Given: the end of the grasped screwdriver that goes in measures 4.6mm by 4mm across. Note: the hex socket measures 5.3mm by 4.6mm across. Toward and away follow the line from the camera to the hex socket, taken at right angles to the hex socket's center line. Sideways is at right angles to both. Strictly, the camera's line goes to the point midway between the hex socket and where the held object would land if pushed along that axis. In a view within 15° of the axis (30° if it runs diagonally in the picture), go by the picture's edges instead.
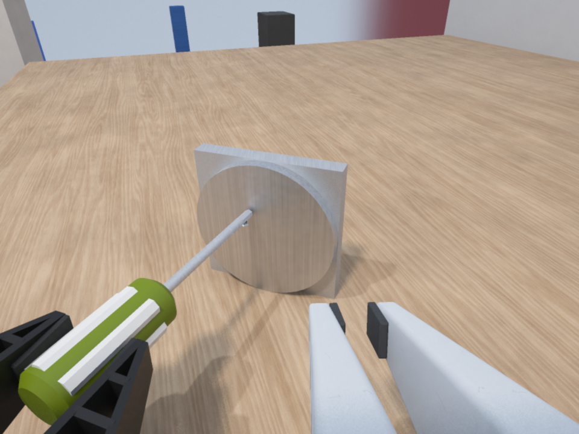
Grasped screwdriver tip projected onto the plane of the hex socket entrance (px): (250, 211)

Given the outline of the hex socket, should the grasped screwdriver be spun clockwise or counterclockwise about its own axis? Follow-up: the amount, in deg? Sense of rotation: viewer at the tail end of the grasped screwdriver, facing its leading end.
Hard to tell from this view: somewhere between 37° clockwise and 1° counterclockwise. A closer look or another angle would help.
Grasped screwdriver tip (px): (249, 212)

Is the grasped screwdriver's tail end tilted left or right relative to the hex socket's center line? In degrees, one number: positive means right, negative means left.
-4

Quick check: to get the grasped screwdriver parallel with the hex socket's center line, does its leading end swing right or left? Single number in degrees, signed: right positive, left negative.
-4
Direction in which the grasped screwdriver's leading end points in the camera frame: [0.42, -0.47, 0.78]
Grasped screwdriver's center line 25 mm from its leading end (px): (223, 236)

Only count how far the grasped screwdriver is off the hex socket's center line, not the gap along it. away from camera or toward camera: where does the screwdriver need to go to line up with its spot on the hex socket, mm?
away from camera, 8.7 mm
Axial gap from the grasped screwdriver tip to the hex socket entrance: 1.0 mm
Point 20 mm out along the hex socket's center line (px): (225, 241)
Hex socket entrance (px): (243, 221)
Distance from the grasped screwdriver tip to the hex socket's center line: 8.7 mm
